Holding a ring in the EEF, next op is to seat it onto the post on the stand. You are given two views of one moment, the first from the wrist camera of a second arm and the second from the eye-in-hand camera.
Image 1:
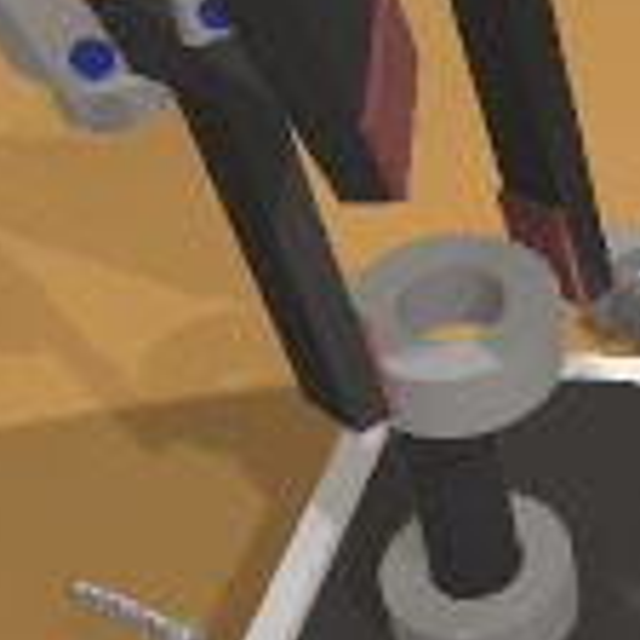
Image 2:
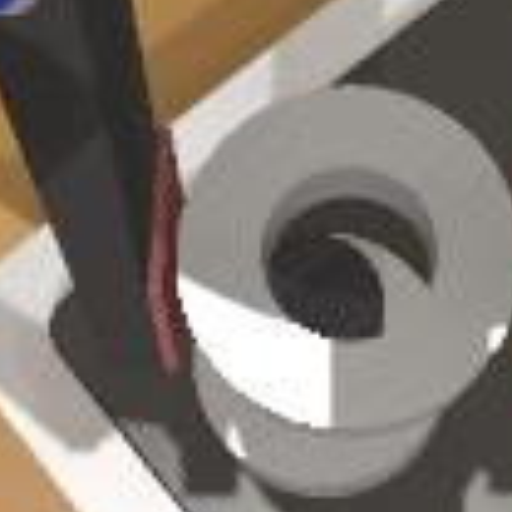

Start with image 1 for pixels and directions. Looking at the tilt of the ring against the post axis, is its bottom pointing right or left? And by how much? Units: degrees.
3° left
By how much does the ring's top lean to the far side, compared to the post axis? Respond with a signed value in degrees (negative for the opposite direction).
-3
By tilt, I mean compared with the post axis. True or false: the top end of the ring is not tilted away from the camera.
True
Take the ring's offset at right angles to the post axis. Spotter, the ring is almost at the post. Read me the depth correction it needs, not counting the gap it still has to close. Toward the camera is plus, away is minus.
+1.0 mm
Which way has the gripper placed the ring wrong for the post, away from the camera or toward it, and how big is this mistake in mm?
Away from the camera, 1.0 mm.
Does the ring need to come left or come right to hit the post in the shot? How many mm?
Left, 4.1 mm
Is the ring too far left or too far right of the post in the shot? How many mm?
Right, 4.1 mm
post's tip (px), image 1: (448, 438)
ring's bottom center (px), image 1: (459, 360)
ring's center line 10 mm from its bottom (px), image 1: (452, 311)
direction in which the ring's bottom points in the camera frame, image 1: [-0.01, 0.77, 0.64]
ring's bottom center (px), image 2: (349, 276)
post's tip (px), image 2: (313, 302)
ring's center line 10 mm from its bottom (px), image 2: (349, 256)
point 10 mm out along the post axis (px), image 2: (309, 278)
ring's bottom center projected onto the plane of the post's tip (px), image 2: (351, 310)
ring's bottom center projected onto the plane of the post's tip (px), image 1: (473, 427)
